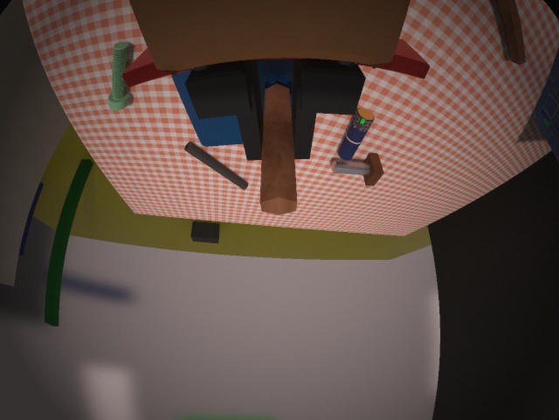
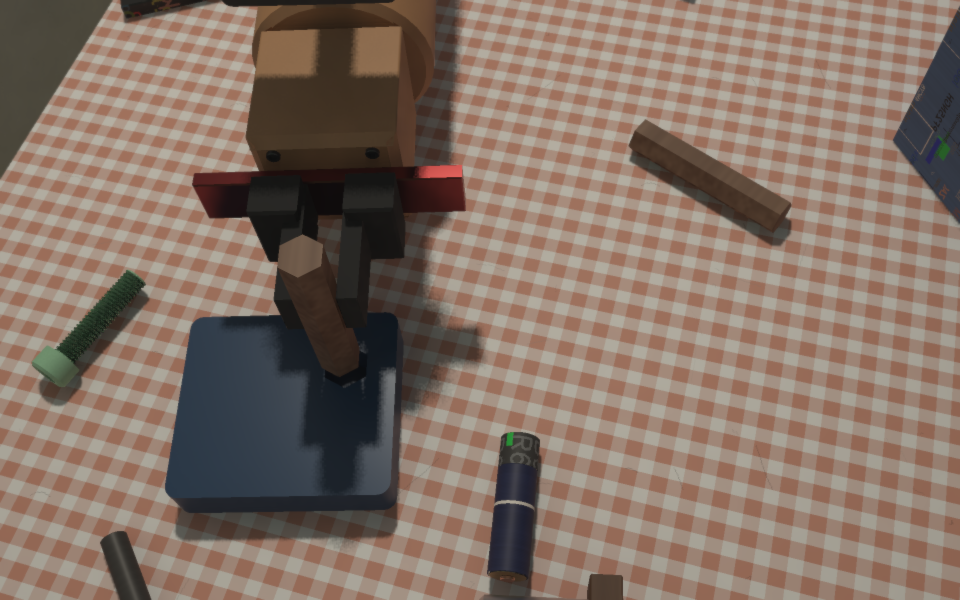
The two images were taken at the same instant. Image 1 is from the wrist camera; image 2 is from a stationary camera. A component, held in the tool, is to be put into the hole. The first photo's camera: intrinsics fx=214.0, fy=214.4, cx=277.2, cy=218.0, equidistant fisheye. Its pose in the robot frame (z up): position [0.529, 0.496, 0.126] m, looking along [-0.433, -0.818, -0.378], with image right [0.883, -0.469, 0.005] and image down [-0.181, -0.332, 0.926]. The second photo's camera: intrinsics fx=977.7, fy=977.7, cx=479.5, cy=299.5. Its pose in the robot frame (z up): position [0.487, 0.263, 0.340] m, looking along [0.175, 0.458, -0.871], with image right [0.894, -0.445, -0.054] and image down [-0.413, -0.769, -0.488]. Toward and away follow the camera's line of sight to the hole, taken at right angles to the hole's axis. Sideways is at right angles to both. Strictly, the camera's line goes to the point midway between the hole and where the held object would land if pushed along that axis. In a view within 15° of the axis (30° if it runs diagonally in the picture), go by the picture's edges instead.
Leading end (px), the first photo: [277, 94]
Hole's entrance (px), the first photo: [278, 88]
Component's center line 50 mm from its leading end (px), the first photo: [278, 162]
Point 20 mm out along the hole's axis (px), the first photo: [278, 108]
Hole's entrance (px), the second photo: [346, 366]
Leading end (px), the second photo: [340, 358]
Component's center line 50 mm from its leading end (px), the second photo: [313, 289]
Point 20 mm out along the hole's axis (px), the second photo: [336, 341]
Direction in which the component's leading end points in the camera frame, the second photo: [0.05, 0.49, 0.87]
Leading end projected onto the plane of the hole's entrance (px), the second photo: [344, 366]
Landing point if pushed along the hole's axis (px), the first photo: [277, 88]

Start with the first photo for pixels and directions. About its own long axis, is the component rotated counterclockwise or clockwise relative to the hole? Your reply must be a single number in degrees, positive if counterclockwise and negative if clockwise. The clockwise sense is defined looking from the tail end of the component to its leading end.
0

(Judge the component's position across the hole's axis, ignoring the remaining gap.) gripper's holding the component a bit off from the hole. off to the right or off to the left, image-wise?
to the left

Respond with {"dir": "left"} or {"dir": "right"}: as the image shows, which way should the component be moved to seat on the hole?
{"dir": "right"}

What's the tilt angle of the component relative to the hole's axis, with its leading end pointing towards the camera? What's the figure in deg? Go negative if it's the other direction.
0
